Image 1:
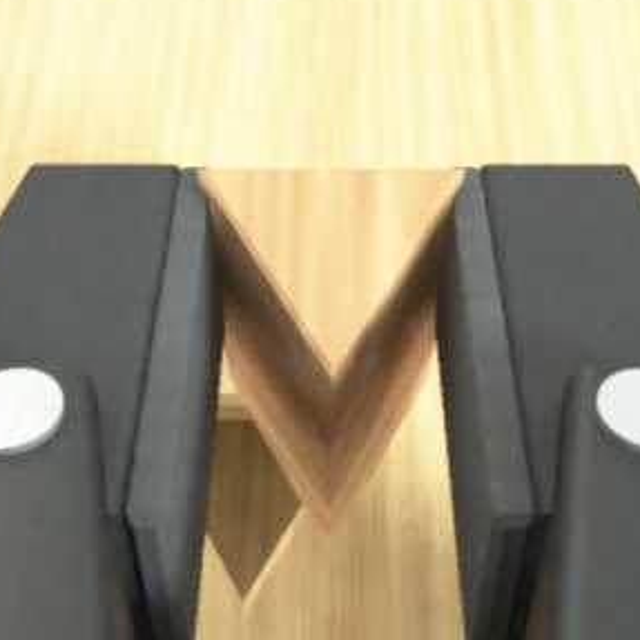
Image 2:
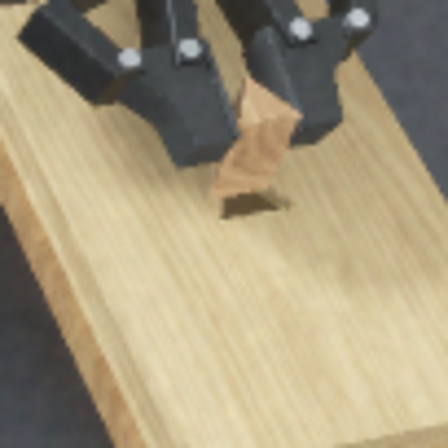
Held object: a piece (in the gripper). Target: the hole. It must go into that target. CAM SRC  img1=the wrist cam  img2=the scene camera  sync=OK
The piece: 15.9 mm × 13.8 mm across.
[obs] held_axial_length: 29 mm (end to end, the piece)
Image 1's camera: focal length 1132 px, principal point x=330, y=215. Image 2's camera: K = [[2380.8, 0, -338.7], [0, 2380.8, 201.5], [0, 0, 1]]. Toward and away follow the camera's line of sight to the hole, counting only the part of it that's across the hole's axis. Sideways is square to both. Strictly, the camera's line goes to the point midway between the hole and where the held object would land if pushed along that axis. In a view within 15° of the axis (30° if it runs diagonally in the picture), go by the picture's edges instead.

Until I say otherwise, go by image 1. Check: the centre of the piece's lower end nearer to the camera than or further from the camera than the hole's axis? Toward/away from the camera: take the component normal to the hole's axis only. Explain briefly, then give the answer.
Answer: Image 1: leading end at x=328, y=432, hole at x=248, y=463
Image 2: leading end at x=229, y=180, hole at x=247, y=193
Let g be the gap along the axis, d the offset away from image 1's camera, and s the offset to the right in image 1
s ≈ 6.6 mm
In image 1 it looks 1.2 mm out along the axis: 0.36 g + 0.93 d - 0.09 s = 1.2
In image 2 it looks 1.3 mm out along the axis: 0.67 g - 0.5 d - 0.55 s = 1.3
Solving: g = 6.8 mm, d = -0.7 mm
So: Nearer
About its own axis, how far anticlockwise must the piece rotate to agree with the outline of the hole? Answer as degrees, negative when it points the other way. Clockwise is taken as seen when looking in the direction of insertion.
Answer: 0
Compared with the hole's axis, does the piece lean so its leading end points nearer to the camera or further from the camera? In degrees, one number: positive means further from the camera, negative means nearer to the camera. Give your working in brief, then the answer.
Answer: Leading end at x=328, y=432
20 mm back along its center line: x=330, y=304
If it were straight, that would be at x=328, y=309
The difference has a component of 4.9 px further from the camera
At about 13.96 px/mm, that's 4.9 / 13.96 = 0.4 mm
Its rear end leans asin(0.4 / 20) = 1° that way, so its leading end points nearer to the camera
So: -1
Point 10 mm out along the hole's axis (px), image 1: x=239, y=415
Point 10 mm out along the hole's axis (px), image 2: x=258, y=167
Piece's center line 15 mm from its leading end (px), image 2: x=246, y=141
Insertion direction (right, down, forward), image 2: [-0.08, 0.62, 0.78]
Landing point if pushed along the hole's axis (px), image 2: x=222, y=198
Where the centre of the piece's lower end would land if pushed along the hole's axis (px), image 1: x=328, y=464
